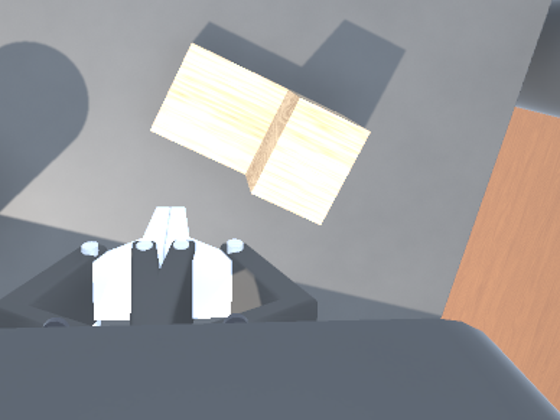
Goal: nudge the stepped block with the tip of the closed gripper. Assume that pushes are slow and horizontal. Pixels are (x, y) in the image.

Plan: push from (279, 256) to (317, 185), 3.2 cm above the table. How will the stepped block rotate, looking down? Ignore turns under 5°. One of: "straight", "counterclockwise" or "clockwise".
counterclockwise
